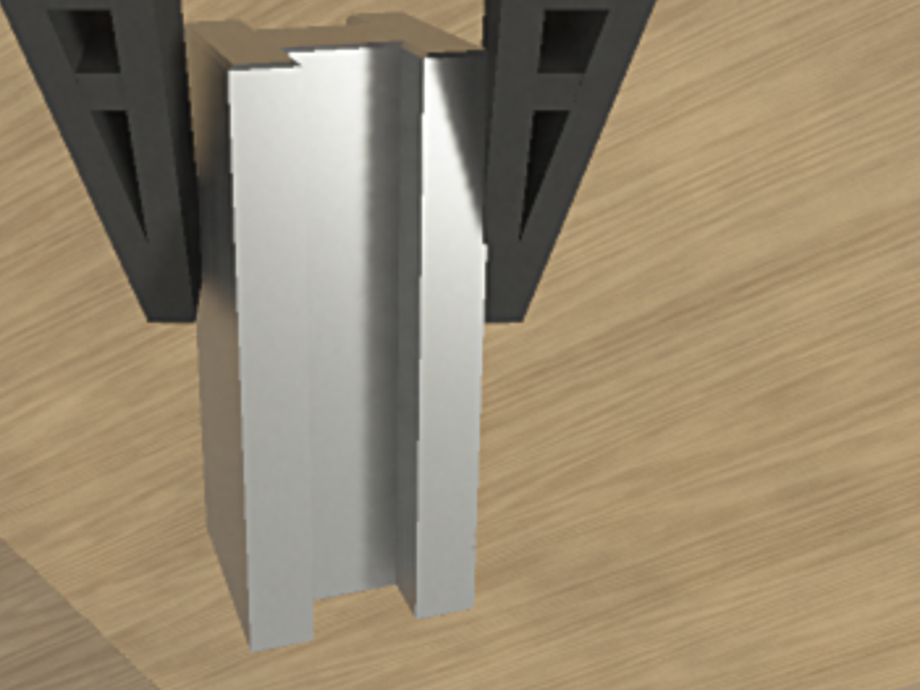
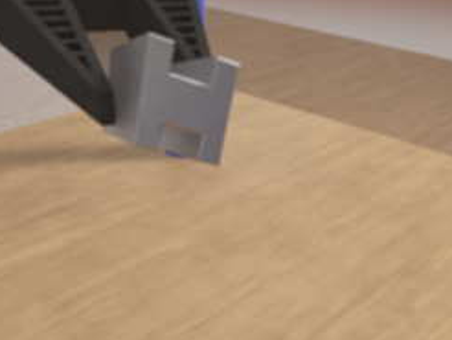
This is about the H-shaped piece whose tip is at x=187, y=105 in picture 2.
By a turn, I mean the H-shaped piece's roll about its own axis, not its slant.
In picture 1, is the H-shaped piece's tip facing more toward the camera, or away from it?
away

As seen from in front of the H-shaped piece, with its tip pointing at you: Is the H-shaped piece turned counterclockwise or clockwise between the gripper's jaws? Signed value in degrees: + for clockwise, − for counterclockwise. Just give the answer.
18
